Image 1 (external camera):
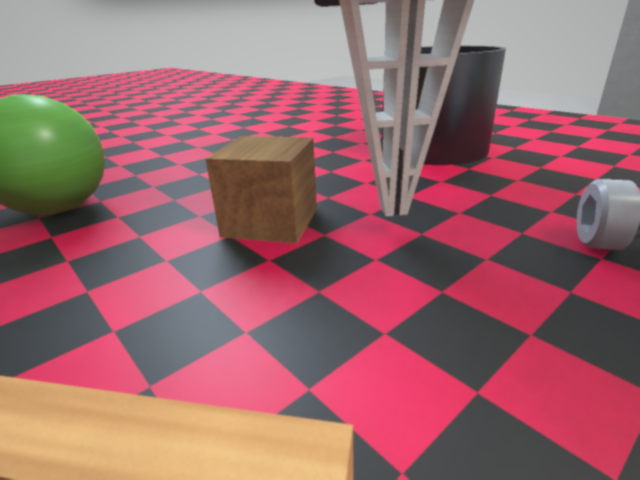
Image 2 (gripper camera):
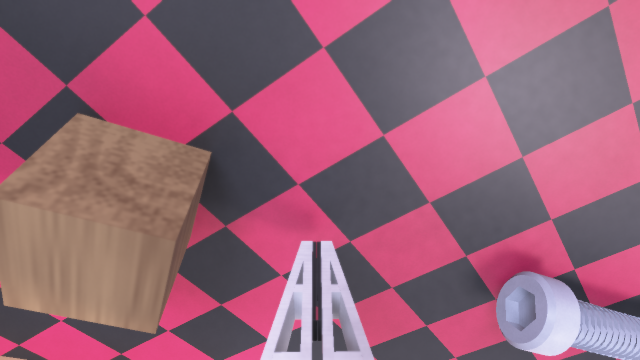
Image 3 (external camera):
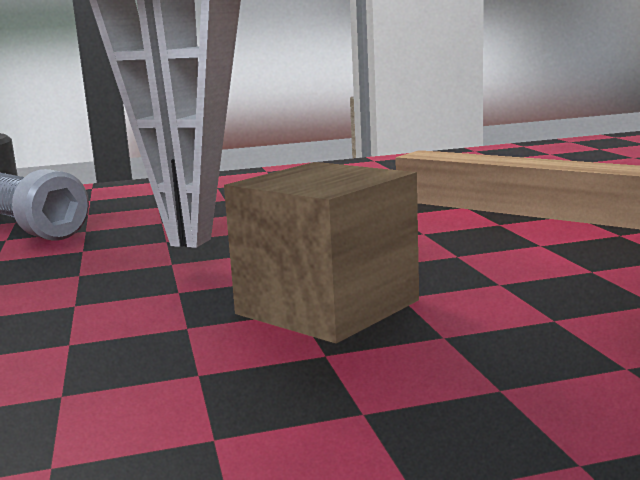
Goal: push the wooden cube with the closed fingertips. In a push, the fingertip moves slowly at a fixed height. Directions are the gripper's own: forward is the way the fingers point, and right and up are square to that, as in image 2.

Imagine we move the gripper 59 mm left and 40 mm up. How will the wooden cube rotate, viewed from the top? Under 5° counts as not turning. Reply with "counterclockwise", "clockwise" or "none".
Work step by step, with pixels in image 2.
The push goes from (316, 252) to (124, 160).
In image 2, it goes mostly left.
The center of mass is at (116, 222). Projected to the push's height, it's at (127, 203).
The push's line passes above the center of mass.
Pushing left, above the center of mass, turns it counterclockwise.
Answer: counterclockwise
